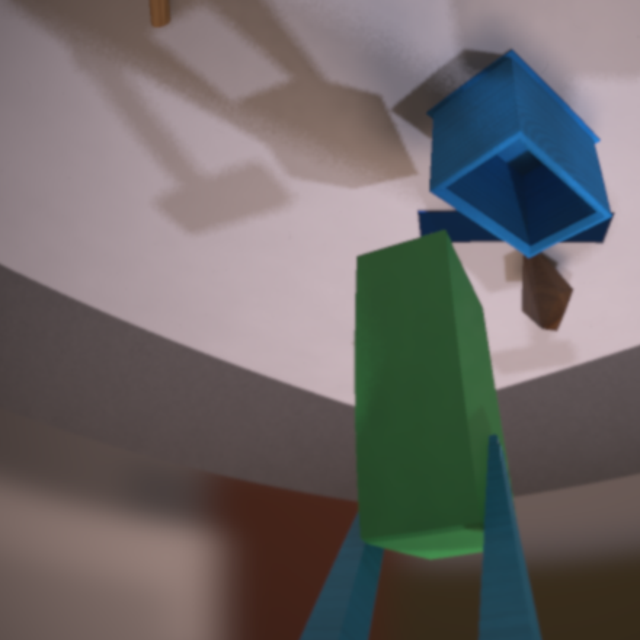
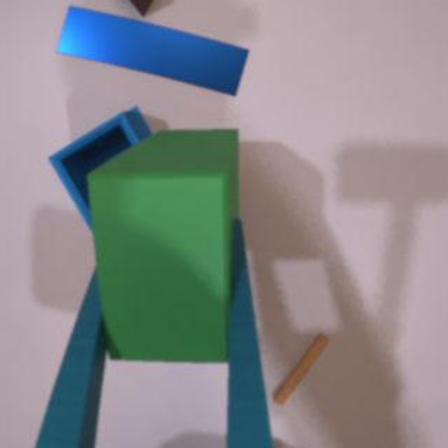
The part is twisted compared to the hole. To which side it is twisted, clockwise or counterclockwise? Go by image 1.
Clockwise
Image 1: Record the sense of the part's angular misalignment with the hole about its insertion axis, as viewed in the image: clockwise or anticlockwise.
clockwise
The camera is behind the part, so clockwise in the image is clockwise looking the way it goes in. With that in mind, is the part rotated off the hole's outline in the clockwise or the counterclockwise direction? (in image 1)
It's rotated off in the clockwise direction.
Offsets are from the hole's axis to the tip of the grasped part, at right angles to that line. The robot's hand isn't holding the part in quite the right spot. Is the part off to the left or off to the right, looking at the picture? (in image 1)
It's off to the left.
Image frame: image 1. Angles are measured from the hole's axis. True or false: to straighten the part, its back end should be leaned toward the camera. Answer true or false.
false
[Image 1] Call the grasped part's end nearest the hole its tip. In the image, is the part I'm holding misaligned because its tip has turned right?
No
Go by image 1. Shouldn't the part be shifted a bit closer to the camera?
Yes
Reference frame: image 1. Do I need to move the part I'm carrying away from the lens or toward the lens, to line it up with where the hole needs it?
I need to move it toward the lens.
